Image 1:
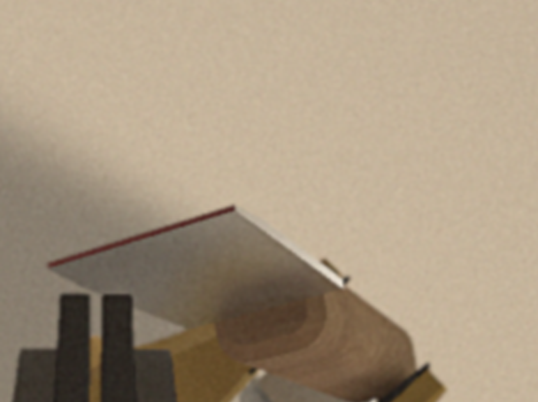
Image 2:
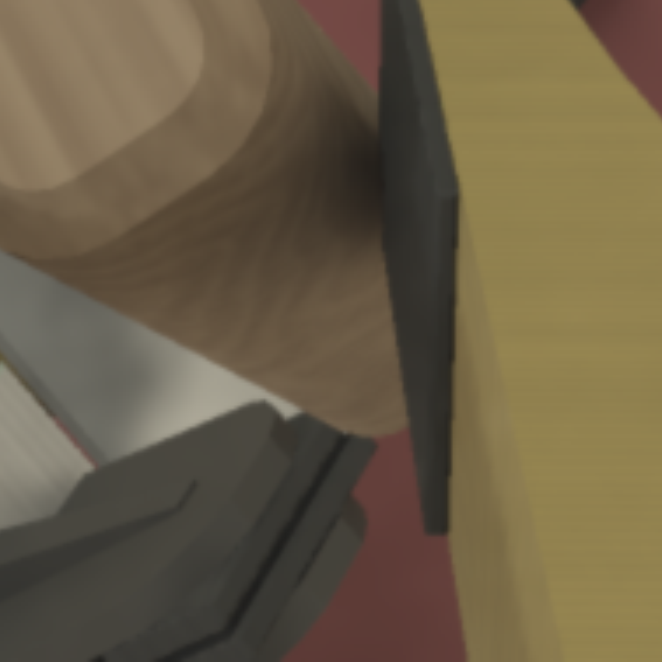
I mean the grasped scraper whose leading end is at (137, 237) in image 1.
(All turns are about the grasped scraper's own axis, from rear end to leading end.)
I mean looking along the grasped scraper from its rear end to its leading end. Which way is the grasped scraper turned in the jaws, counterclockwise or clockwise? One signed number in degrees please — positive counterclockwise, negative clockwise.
30.0

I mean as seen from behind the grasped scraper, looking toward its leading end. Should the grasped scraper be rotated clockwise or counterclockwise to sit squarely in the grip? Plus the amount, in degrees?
clockwise, 30.0°

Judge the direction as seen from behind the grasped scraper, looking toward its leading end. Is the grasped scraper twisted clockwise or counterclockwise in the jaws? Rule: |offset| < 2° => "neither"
counterclockwise
